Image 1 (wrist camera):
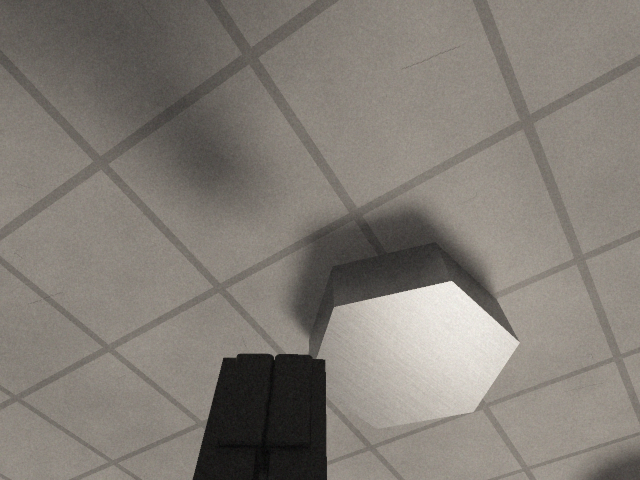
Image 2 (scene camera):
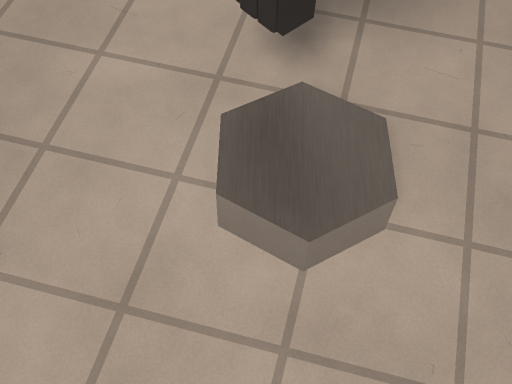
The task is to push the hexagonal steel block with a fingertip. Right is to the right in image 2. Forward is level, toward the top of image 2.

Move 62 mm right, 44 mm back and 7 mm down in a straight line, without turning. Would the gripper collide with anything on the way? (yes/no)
no
